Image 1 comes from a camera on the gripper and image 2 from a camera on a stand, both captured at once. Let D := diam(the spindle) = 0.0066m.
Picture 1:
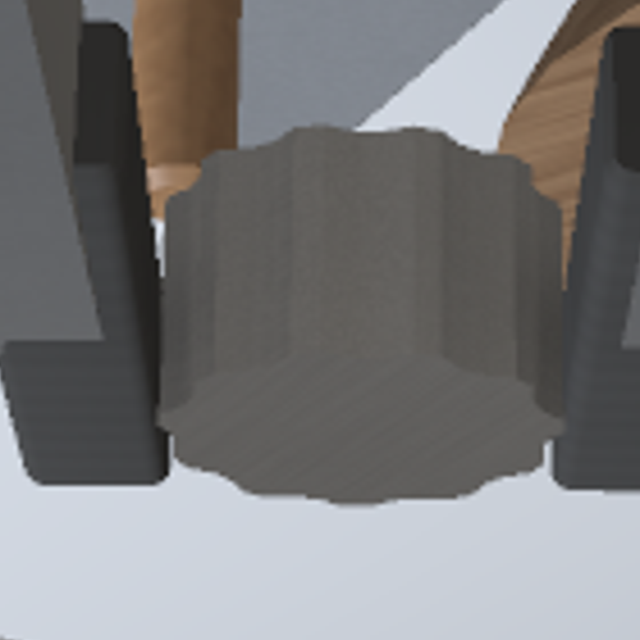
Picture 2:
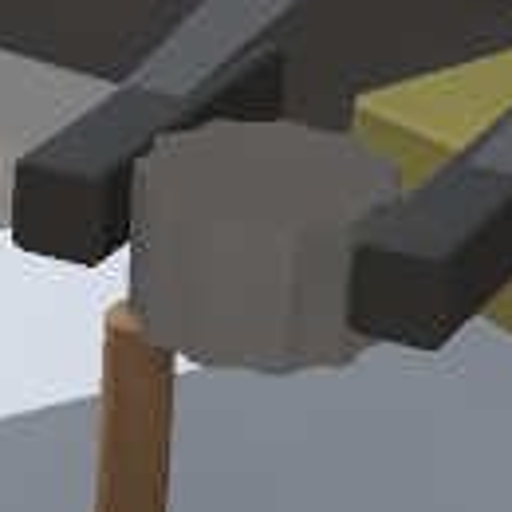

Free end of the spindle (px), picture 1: (181, 205)
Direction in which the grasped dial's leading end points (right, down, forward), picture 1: [0.01, -0.96, 0.29]
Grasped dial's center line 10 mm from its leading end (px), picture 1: (361, 373)
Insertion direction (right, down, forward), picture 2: [-0.08, 0.92, 0.39]
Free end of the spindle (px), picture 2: (142, 307)
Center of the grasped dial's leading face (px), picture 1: (362, 219)
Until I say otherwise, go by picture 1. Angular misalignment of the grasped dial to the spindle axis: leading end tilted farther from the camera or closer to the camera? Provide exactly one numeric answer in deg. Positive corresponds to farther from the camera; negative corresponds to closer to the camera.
-1.3
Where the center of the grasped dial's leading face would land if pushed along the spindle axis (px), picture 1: (363, 196)
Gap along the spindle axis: 1.5 mm
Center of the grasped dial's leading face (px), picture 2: (260, 314)
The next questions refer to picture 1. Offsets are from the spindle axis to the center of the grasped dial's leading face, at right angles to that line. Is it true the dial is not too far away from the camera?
Yes
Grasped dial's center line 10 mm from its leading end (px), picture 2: (266, 212)
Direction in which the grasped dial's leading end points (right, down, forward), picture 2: [-0.08, 0.91, 0.42]
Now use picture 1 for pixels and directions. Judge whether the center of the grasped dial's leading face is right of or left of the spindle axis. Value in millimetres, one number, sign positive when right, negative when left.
+10.9
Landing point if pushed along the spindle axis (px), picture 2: (259, 330)
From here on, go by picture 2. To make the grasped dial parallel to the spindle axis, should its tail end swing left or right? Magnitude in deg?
Right, 0.4°
